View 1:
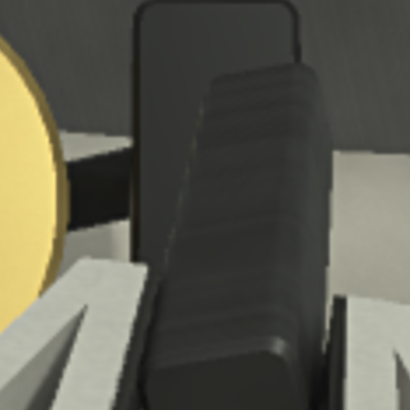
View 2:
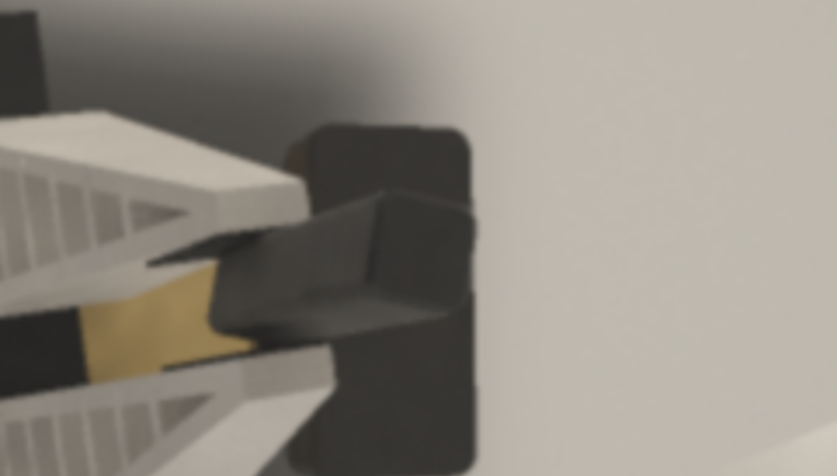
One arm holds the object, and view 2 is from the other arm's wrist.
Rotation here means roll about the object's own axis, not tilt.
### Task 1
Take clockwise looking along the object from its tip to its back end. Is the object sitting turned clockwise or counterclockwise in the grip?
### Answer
clockwise

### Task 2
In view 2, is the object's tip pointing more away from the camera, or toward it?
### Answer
toward

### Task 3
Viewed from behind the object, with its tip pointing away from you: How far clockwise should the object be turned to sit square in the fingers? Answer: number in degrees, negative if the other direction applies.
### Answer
+19

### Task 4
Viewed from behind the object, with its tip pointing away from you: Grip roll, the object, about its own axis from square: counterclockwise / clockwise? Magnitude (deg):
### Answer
counterclockwise, 19°
